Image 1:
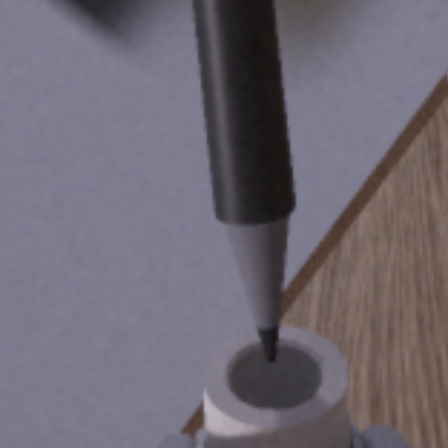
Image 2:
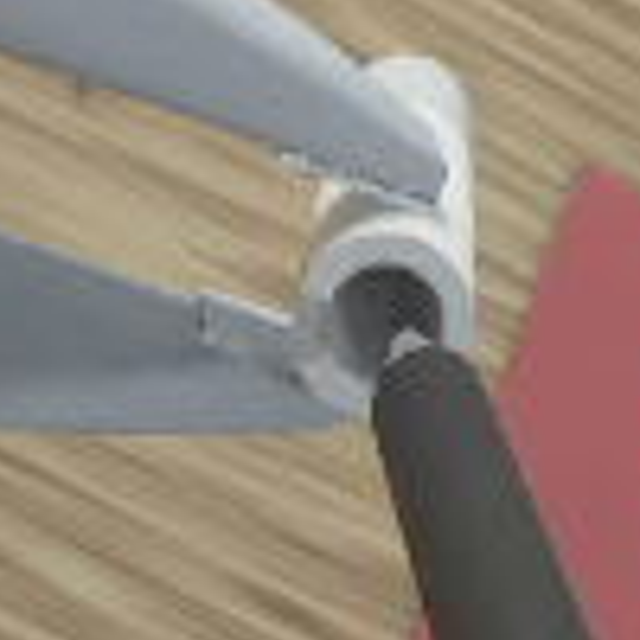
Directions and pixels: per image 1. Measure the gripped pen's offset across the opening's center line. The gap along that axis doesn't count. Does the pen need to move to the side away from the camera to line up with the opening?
No

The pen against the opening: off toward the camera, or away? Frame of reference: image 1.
away

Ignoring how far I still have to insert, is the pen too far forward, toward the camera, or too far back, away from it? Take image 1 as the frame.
It's too far back.

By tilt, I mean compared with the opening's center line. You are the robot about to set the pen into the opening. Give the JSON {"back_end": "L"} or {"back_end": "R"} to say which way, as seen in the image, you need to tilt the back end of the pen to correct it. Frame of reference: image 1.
{"back_end": "R"}

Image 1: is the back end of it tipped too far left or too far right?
left

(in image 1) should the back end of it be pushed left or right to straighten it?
right

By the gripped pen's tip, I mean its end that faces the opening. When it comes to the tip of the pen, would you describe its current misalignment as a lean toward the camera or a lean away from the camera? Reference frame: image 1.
Toward
